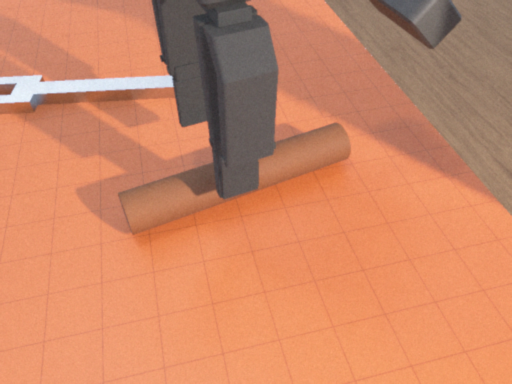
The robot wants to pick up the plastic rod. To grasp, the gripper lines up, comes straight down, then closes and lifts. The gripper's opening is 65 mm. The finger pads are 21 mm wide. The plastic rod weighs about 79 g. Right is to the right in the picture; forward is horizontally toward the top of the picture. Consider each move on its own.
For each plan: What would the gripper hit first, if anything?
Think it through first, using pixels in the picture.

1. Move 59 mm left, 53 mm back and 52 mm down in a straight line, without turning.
Path of the gripper's tip: (216, 152) to (122, 272)
Height above the table: 32 mm to -20 mm
After 60 mm, a finger hits the table at (158, 182).
Answer: The table

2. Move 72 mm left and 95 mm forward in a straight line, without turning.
Path of the gripper's tip: (216, 152) to (131, 74)
Height above the table: 32 mm to 32 mm
Nothing is in the way.
Answer: Nothing

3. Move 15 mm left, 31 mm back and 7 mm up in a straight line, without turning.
Path of the gripper's tip: (216, 152) to (185, 177)
Height above the table: 32 mm to 39 mm
Nothing is in the way.
Answer: Nothing

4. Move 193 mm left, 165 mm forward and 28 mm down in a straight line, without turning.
Path of the gripper's tip: (216, 152) to (21, 62)
Height above the table: 32 mm to 4 mm
After 202 mm, a finger hits the wrench at (67, 92).
Answer: The wrench
